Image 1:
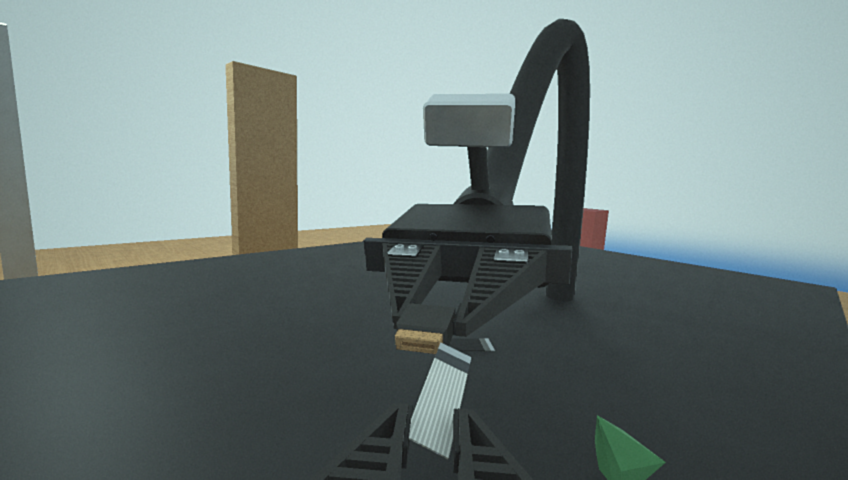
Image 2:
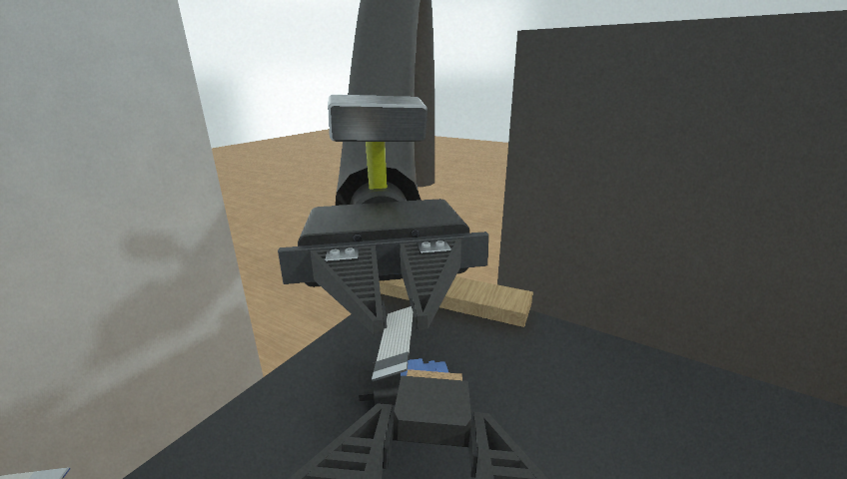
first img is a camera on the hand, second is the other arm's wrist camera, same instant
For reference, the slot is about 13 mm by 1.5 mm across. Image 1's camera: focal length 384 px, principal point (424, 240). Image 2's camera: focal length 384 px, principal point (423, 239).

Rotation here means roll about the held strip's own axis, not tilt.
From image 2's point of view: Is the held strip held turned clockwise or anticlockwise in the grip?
Anticlockwise
